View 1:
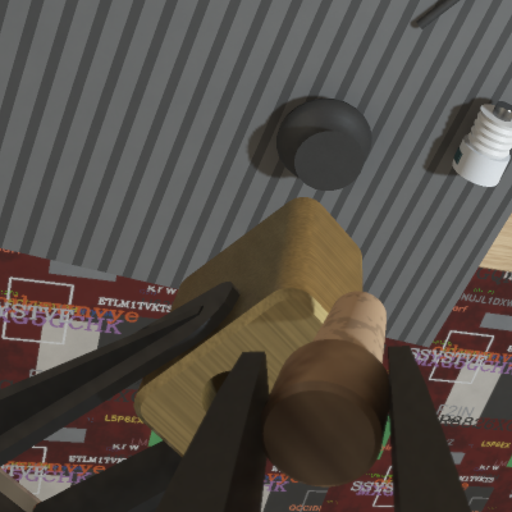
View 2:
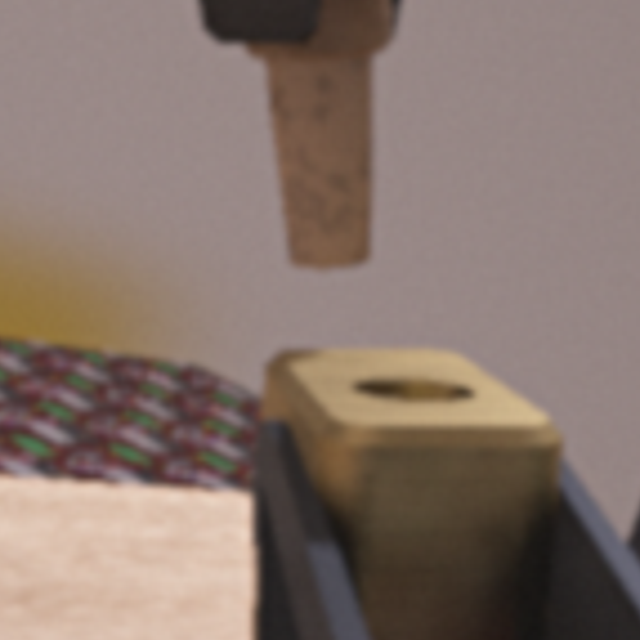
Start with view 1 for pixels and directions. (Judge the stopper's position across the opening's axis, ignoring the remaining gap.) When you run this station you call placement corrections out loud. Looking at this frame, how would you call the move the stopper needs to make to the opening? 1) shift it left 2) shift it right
1
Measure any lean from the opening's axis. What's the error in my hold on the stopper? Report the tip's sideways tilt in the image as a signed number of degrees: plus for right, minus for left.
8.4°
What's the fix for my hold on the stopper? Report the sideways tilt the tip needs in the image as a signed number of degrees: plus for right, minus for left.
-8.4°
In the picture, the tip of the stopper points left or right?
right
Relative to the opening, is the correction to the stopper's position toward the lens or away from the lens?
Away from the lens
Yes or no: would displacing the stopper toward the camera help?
No
